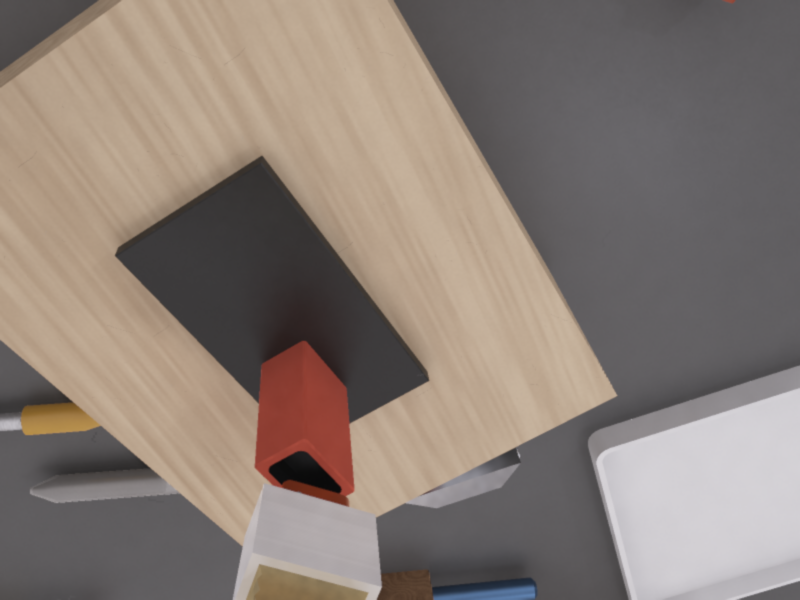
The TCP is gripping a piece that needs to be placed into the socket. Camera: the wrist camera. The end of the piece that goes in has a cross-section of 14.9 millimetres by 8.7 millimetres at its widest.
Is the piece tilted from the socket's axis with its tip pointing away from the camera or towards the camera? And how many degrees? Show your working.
If it were straight, the piece would be seen about 47° from end-on
It's seen about 32° from end-on
Its rear end leans 47 - 32 = 15° towards the camera, so its tip points away from the camera
Answer: Away, 15 degrees
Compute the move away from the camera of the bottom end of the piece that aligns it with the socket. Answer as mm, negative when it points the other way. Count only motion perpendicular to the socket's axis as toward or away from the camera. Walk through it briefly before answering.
Tip at [311, 503], socket at [305, 480]
Gap along the axis ≈ 5.1 mm
Pushed straight in, it lands at [311, 486]
Its miss has a component of 6.2 px away from the camera
Scale that way ≈ 3.26 px/mm
Offset = 6.2 / 3.26 = 1.9 mm
Answer: -1.9
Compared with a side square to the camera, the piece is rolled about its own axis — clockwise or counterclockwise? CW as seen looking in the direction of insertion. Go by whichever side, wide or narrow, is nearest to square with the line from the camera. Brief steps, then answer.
Across its tip, its midline runs from [279, 494] to [342, 512]
Square to the camera, that would run from [278, 502] to [344, 504]
So it's rolled about 16° clockwise
Answer: Clockwise
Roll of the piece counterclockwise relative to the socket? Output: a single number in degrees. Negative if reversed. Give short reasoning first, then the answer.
Across its tip, its midline runs from [279, 494] to [342, 512]
Matched to the socket, that would run from [292, 479] to [330, 526]
So it's rolled about 37° counterclockwise
Answer: 37
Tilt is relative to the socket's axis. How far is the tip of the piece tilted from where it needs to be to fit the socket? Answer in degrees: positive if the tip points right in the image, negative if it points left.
+2°
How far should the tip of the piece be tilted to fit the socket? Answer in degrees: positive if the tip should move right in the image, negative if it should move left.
-2°
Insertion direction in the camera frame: [-0.11, -0.54, 0.84]
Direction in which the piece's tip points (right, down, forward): [-0.08, -0.30, 0.95]
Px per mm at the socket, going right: 4.6
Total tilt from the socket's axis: 15 degrees
